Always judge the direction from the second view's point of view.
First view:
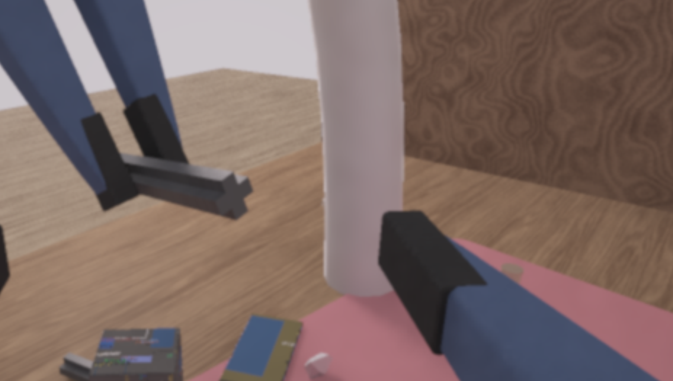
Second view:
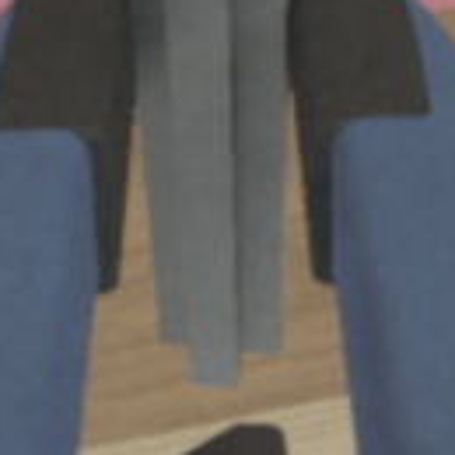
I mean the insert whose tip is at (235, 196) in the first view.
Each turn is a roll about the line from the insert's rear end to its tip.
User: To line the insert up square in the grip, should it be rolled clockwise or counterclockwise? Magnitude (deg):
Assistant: Counterclockwise, 9 deg
